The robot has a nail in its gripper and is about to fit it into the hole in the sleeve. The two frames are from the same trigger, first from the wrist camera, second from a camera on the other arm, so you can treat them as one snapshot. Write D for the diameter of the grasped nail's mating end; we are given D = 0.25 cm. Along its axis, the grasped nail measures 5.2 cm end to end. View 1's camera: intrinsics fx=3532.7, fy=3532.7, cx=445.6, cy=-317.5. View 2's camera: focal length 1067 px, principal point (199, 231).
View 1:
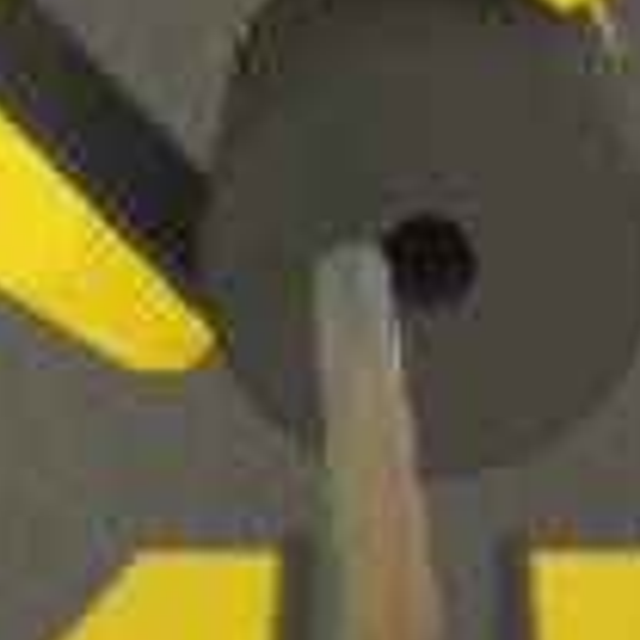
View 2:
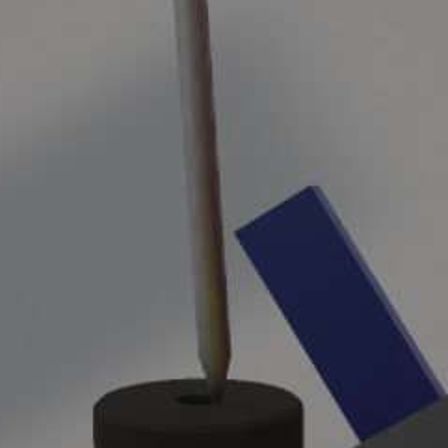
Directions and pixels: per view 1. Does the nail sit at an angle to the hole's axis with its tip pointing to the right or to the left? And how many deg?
left, 2.6°
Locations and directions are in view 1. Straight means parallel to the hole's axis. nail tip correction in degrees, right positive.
2.6
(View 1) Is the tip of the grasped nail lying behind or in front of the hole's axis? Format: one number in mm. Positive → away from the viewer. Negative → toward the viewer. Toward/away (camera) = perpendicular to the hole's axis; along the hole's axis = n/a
-0.6
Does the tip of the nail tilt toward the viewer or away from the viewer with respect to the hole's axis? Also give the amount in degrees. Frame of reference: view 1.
away, 2.0°
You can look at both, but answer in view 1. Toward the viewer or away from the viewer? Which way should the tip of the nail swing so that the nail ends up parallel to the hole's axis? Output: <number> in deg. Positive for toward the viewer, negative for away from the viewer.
2.0
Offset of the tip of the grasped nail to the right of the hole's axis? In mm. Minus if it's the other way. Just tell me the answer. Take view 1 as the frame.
-2.8
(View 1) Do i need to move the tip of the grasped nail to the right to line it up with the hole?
yes
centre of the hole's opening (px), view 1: (427, 263)
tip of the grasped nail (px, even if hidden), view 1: (348, 246)
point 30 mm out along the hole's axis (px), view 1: (432, 608)
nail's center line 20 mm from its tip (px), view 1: (368, 431)
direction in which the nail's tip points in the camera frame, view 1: [-0.06, -0.12, 0.99]
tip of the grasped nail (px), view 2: (218, 404)
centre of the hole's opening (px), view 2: (198, 399)
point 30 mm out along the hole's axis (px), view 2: (193, 14)
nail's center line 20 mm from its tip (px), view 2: (200, 143)
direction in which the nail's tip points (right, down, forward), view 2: [0.07, 1.00, 0.07]
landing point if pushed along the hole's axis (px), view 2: (218, 406)
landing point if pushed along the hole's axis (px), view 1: (348, 245)
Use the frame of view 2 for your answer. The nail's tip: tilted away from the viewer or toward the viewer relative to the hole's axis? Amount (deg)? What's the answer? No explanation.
toward, 0.4°
